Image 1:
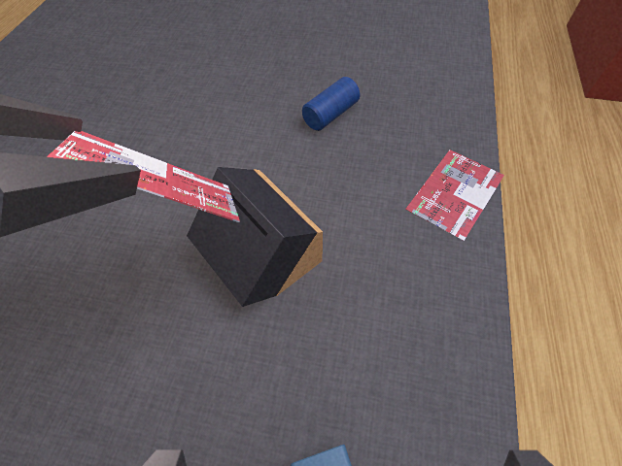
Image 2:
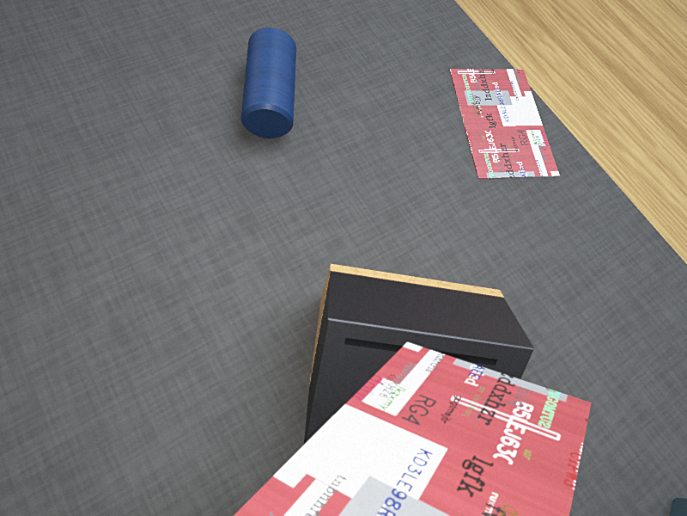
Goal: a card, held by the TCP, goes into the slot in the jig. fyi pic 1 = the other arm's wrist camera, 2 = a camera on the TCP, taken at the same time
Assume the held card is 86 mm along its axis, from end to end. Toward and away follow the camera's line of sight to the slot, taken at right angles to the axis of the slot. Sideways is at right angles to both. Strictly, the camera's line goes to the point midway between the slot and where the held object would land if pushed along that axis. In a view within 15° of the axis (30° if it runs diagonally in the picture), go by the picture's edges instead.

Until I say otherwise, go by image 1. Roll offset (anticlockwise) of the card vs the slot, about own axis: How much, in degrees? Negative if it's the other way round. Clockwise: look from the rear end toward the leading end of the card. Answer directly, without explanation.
10
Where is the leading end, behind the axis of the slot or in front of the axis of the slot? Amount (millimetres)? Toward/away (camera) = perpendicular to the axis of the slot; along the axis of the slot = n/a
in front, 19.8 mm
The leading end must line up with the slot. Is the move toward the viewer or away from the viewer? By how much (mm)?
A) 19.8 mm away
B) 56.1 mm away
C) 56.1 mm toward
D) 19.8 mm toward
A
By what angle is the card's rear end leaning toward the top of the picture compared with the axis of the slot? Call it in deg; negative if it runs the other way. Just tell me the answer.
21
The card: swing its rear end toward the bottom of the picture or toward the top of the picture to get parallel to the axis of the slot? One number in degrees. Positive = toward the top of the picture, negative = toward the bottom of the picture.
-21
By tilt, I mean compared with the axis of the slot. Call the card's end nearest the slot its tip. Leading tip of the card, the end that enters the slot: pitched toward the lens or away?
Toward the lens
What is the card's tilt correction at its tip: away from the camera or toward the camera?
The tip needs 26° away from the camera.
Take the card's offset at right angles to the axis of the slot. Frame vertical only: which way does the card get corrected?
Toward the bottom
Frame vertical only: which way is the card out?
Toward the top
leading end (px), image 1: (233, 202)
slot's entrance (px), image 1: (241, 207)
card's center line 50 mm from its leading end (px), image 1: (142, 170)
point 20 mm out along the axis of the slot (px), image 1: (217, 208)
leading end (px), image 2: (490, 370)
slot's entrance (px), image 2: (421, 351)
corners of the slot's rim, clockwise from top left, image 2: (345, 337), (497, 359), (495, 365), (344, 344)
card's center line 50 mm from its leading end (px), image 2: (423, 482)
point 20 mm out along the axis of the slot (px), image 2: (431, 391)
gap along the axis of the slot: 25.1 mm
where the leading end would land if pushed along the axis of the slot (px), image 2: (469, 322)
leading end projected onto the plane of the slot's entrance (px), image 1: (263, 201)
